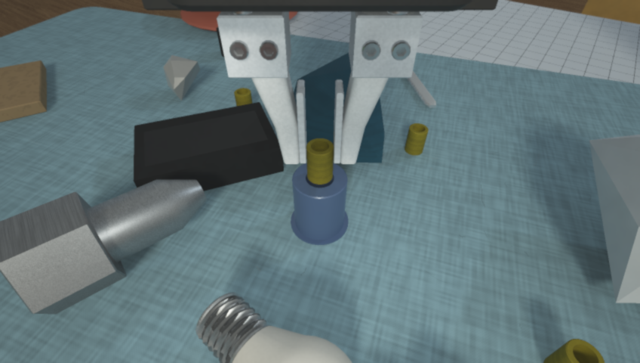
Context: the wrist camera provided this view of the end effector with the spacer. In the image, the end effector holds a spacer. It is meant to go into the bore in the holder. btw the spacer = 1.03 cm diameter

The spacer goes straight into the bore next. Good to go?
Yes. It's lined up and straight, so guide it straight in.
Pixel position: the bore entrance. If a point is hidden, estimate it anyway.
[319, 177]
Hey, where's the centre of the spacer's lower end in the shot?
[319, 175]
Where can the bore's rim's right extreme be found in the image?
[334, 177]
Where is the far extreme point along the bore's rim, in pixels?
[319, 168]
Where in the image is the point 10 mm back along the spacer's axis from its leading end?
[319, 156]
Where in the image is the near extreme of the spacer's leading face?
[319, 184]
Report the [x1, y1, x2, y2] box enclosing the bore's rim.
[305, 168, 334, 187]
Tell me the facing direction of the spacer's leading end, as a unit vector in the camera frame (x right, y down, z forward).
[0.00, 0.72, 0.69]
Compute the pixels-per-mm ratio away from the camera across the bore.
1.7
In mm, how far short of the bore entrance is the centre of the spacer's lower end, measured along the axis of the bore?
1.0 mm
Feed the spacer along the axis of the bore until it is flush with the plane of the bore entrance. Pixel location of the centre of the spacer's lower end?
[319, 177]
